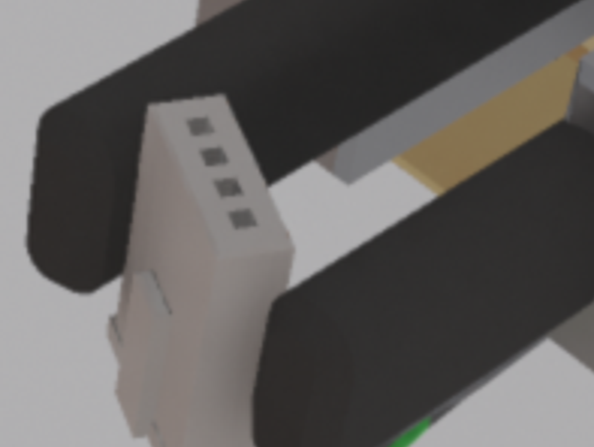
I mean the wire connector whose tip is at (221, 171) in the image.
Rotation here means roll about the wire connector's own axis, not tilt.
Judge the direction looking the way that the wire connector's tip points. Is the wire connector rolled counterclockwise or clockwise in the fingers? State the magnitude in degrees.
26.1° counterclockwise

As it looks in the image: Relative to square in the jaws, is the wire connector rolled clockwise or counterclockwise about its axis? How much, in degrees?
26.1° clockwise

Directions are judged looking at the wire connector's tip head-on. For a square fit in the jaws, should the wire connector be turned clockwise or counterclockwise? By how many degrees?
26.1° counterclockwise
